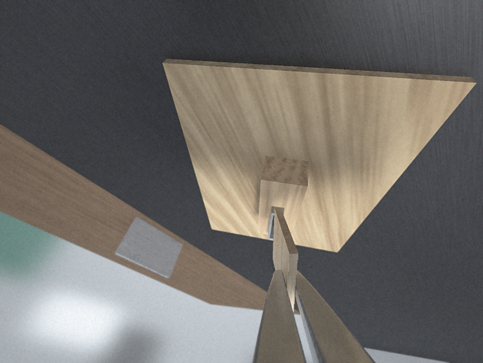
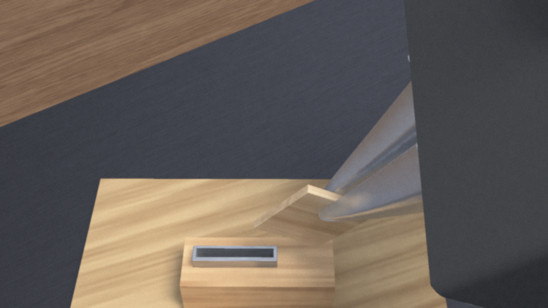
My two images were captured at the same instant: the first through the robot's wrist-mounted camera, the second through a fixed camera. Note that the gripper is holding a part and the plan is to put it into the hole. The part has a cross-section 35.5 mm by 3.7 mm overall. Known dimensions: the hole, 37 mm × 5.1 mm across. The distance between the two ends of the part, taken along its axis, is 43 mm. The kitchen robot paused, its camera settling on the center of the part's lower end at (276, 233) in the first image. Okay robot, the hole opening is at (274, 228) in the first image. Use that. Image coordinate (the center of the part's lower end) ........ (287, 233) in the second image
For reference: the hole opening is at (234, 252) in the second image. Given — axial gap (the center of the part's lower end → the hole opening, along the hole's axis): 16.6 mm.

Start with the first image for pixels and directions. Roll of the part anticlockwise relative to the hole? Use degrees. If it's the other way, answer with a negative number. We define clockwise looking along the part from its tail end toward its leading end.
3
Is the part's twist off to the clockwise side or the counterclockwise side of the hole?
counterclockwise
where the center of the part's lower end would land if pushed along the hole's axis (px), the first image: (279, 211)
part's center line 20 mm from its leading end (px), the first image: (282, 254)
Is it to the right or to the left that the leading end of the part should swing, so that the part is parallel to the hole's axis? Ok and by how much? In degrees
12 deg right
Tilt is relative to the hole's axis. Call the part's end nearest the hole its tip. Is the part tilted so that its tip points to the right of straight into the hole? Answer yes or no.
no
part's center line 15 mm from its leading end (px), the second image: (306, 222)
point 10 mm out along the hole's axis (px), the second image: (233, 240)
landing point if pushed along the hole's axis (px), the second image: (287, 254)
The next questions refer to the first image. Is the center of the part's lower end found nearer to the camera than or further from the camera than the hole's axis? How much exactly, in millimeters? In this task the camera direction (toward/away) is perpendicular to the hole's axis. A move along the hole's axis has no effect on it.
24.9 mm nearer
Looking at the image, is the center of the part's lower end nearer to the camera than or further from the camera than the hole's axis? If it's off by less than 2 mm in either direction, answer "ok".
nearer
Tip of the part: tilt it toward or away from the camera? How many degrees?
Toward, 33°
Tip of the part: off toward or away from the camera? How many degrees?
Away, 33°
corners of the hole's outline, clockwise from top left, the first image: (273, 215), (280, 216), (275, 239), (269, 238)
